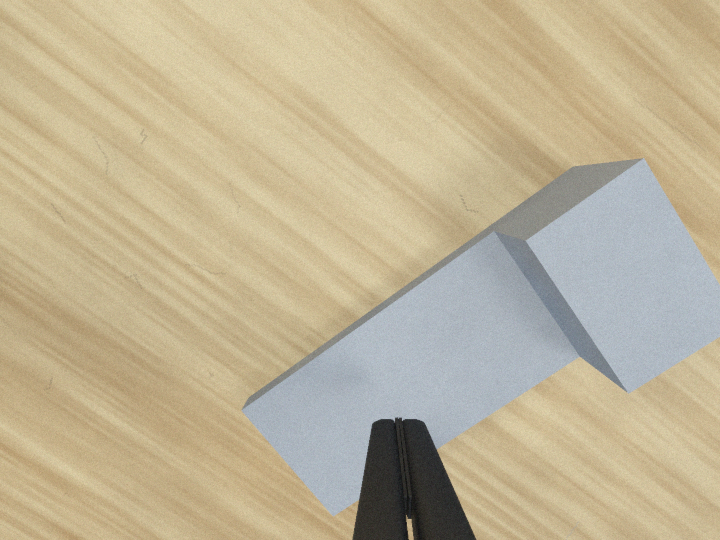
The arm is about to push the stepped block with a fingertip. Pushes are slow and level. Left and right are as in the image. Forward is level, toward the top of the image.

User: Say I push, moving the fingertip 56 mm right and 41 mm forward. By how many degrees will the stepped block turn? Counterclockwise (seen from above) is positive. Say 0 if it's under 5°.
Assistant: 0
